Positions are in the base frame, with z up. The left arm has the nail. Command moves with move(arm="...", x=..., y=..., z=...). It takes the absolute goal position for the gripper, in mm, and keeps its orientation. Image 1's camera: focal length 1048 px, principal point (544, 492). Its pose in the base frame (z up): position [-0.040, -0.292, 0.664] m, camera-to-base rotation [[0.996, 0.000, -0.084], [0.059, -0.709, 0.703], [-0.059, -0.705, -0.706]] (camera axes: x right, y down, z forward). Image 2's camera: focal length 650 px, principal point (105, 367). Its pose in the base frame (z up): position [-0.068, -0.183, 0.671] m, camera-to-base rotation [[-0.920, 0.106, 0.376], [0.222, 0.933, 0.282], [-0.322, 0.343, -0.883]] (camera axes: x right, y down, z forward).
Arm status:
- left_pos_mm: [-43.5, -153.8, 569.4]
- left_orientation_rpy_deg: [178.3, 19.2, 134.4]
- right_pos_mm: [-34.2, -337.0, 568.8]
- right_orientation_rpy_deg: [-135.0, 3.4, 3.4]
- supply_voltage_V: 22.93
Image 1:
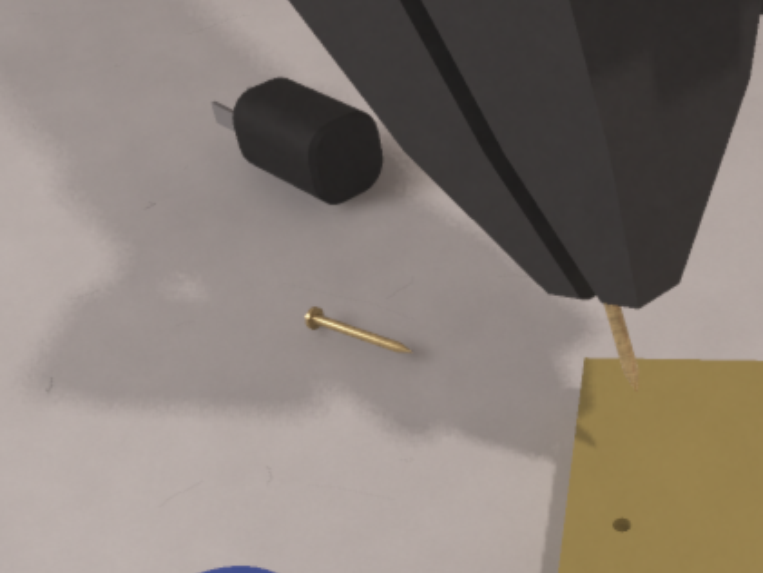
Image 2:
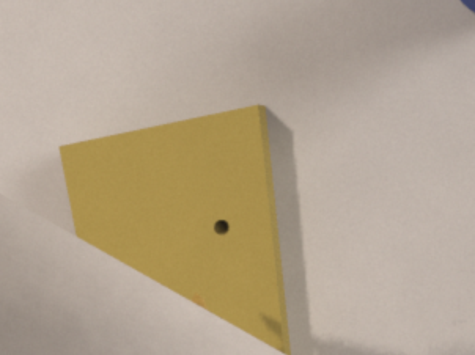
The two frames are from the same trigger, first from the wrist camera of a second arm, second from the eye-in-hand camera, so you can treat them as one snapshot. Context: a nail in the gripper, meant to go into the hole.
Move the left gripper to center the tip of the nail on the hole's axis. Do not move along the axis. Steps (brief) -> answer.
Now at [-43.5, -153.8, 569.4]
Move by [-2.6, -8.6, 0.0]
x: -43.5 - 2.6 = -46.1
y: -153.8 - 8.6 = -162.4
z: 569.4 + 0.0 = 569.4
Answer: move(arm="left", x=-46.1, y=-162.4, z=569.4)
